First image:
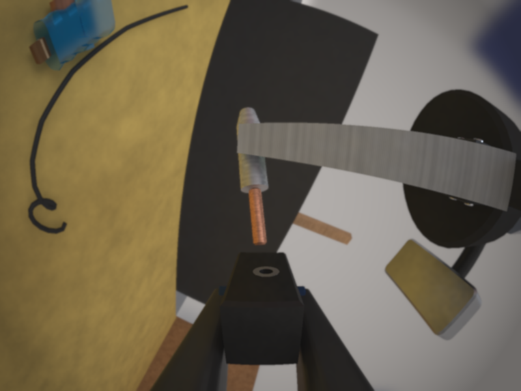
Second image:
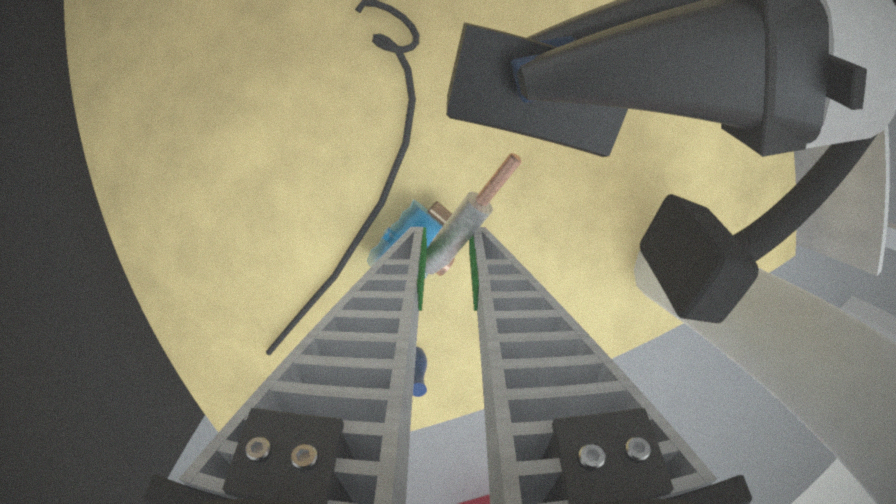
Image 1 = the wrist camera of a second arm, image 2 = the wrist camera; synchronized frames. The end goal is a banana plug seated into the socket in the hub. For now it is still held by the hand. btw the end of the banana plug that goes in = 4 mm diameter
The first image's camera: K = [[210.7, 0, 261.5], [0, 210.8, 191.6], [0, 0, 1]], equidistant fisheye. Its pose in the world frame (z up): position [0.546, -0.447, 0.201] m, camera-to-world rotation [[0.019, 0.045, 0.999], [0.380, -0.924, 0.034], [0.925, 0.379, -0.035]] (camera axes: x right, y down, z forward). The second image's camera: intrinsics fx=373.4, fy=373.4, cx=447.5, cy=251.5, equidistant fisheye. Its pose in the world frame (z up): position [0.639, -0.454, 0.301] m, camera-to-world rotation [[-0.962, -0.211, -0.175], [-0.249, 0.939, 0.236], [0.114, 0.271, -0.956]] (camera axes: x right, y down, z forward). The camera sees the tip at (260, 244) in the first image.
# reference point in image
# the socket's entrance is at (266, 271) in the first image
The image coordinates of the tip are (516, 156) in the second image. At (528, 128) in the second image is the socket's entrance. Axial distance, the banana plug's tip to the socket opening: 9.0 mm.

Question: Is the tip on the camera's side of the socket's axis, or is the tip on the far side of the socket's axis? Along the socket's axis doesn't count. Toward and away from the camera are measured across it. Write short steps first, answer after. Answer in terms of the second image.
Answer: The second image: tip at (516, 156), socket at (528, 128)
The first image: tip at (260, 244), socket at (266, 271)
Let g be the gap along the axis, d the offset away from the second image's camera, and s the offset to the right in the second image
s ≈ -0.5 mm
In the second image it looks 8.3 mm out along the axis: 0.97 g - 0.25 d = 8.3
In the first image it looks -1.8 mm across the axis (right is positive): -0.96 d + 0.29 s = -1.8
Solving: g = 9.0 mm, d = 1.7 mm
=> Far side
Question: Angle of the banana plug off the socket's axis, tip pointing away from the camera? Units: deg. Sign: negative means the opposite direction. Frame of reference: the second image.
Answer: -1
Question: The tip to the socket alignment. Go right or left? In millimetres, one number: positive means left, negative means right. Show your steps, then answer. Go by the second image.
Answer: Tip at (516, 156), socket at (528, 128)
Gap along the axis ≈ 9.0 mm
Pushed straight in, it lands at (526, 125)
Its miss has a component of 1.9 px left
Scale that way ≈ 3.91 px/mm
Offset = 1.9 / 3.91 = 0.5 mm
=> -0.5
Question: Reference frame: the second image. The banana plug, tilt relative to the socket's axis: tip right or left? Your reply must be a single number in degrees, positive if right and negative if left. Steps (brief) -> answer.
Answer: Tip at (516, 156)
30 mm back along its center line: (458, 229)
If it were straight, that would be at (487, 245)
The difference has a component of 32.5 px left
At about 3.26 px/mm, that's 32.5 / 3.26 = 10.0 mm
Its tail end leans asin(10.0 / 30) = 19° that way, so its tip points right
=> +19
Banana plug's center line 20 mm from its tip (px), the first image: (254, 183)
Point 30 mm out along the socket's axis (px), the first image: (266, 175)
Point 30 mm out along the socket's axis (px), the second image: (496, 224)
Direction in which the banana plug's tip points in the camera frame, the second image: [0.50, -0.62, -0.60]
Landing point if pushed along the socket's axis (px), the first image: (260, 271)
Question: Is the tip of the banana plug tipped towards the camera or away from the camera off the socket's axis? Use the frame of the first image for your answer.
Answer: Towards
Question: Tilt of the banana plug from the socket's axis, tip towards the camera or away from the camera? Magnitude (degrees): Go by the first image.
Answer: Towards, 18 degrees
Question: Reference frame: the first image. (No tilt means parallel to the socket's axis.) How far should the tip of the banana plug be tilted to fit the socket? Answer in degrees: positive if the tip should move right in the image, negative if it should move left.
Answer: -6°
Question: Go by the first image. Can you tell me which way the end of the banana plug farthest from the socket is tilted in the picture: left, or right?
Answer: Left
